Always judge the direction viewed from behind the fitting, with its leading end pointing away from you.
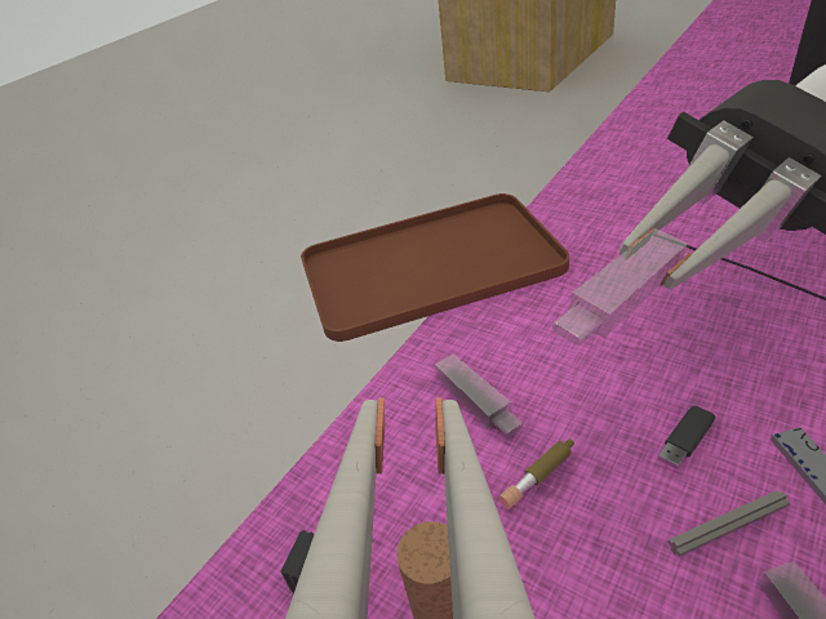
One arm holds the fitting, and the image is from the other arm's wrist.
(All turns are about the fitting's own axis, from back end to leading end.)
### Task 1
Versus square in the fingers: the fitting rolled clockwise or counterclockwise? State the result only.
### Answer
Clockwise

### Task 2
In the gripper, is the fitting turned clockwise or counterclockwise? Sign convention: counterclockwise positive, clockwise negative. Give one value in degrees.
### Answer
-11
